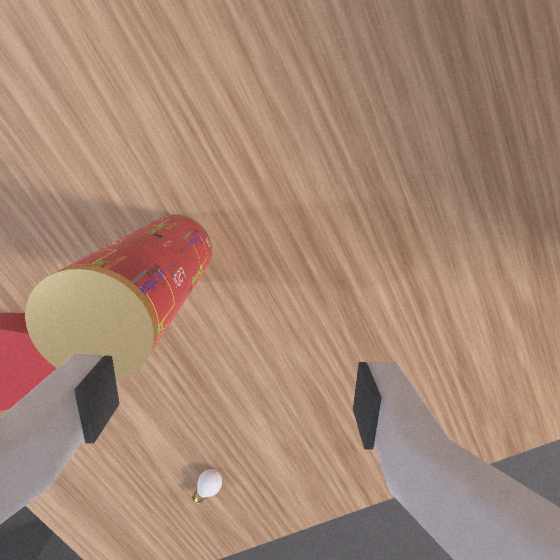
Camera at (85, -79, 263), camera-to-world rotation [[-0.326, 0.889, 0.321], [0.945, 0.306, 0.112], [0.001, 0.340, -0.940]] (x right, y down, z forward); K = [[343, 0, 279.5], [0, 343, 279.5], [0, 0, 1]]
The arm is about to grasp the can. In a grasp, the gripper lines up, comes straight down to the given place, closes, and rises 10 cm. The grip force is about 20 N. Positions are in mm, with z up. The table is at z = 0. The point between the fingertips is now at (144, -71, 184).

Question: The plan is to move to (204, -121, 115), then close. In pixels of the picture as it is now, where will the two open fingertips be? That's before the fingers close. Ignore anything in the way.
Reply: (58, 362) and (188, 365)

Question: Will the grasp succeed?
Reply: No

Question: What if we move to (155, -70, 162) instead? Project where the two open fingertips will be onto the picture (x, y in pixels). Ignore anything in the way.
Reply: (143, 365) and (332, 370)

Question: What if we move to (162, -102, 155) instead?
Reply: (59, 346) and (240, 350)

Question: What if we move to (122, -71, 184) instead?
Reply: (131, 310) and (389, 317)

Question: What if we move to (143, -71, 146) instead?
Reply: (162, 314) and (335, 319)

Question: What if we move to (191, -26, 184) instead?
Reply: (228, 529) and (424, 533)
